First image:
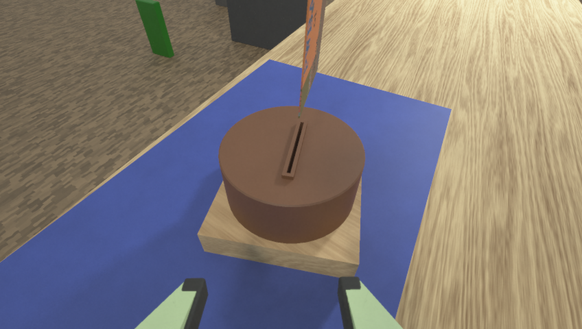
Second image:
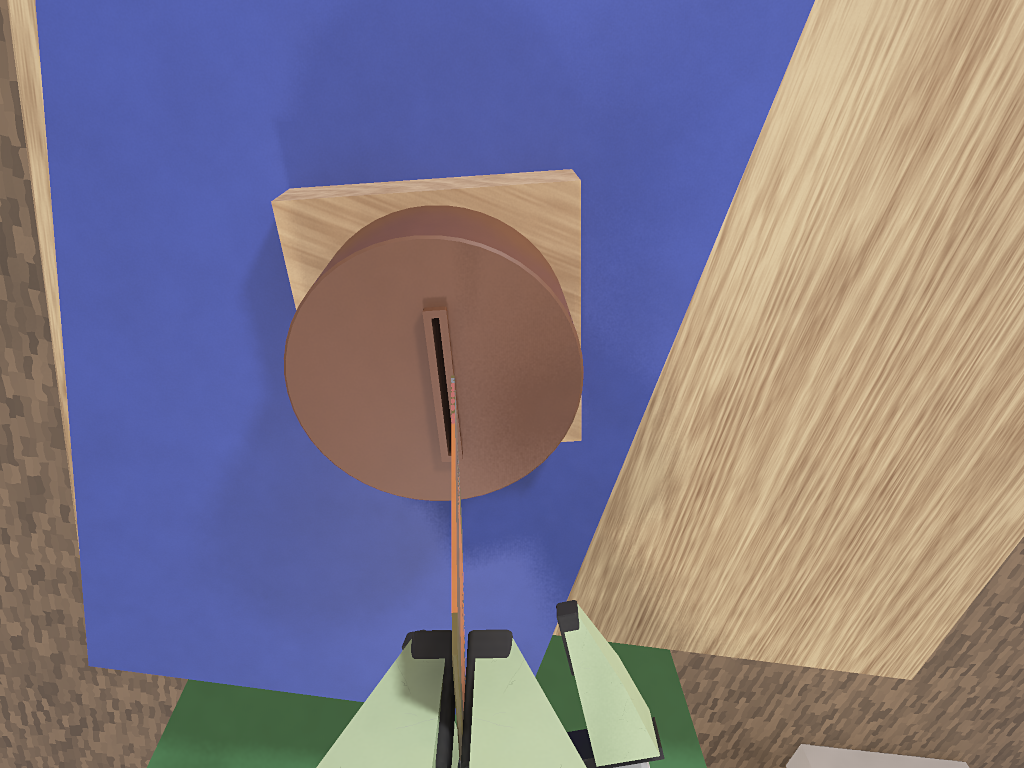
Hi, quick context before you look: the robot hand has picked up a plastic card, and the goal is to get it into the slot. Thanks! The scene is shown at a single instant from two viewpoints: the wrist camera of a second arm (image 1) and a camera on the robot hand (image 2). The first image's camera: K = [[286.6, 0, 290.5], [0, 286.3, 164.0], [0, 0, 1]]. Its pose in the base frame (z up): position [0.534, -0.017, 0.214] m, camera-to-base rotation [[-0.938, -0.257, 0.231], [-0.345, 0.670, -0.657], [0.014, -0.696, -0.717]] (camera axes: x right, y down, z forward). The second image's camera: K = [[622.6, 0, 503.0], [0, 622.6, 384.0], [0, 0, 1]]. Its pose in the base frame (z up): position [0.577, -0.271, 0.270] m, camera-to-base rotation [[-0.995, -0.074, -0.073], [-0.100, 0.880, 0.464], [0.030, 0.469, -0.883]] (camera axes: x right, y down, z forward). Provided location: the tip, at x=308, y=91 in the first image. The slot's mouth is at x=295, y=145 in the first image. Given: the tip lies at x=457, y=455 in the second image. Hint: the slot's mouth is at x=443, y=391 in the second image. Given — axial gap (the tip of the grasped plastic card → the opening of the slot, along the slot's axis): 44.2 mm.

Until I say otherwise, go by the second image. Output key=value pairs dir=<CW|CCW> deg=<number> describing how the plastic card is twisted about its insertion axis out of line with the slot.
dir=CW deg=3
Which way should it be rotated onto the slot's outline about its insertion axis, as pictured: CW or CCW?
CCW
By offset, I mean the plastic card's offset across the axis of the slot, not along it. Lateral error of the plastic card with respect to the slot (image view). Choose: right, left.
Right
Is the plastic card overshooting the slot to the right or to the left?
right
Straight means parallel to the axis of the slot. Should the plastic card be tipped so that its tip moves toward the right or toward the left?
Its tip should move toward the right.
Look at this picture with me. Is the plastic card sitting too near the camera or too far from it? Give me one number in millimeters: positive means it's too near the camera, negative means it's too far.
+3 mm
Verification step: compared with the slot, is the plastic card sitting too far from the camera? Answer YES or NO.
NO
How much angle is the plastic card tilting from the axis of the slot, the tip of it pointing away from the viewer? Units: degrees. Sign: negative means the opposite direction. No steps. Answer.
-2
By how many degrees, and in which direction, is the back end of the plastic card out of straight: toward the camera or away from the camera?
2°, away from the camera
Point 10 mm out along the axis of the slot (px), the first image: x=296, y=134
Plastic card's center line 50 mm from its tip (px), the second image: x=459, y=591
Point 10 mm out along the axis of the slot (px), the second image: x=442, y=405
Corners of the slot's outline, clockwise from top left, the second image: x=431, y=318, x=439, y=317, x=455, y=455, x=448, y=455
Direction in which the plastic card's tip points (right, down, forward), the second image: [-0.07, -0.50, 0.86]
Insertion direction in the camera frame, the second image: [-0.03, -0.47, 0.88]
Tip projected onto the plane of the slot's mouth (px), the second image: x=461, y=384
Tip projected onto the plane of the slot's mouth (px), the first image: x=305, y=144
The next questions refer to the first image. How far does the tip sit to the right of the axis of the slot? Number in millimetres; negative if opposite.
7
